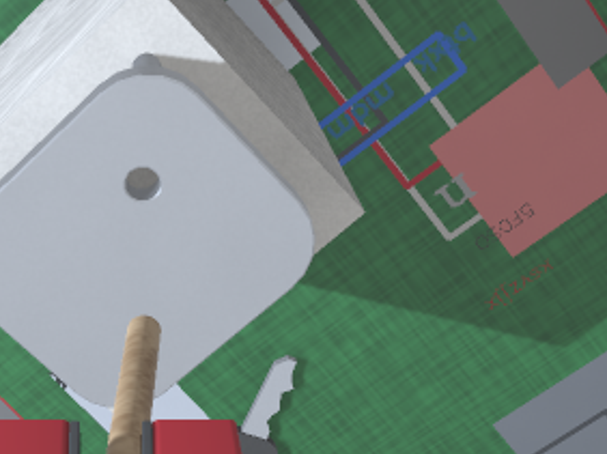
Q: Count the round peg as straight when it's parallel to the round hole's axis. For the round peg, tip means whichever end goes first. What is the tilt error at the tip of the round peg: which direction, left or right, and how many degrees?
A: Right, 5°

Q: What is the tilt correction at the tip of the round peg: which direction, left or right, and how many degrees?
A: Left, 5°

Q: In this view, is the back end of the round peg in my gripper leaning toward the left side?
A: Yes

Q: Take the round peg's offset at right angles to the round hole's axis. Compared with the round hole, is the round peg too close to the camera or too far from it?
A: Too far

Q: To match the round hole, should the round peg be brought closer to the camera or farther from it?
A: Closer

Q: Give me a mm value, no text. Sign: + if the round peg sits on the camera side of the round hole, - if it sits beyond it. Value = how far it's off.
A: -8.6

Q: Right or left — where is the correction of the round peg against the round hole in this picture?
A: Right
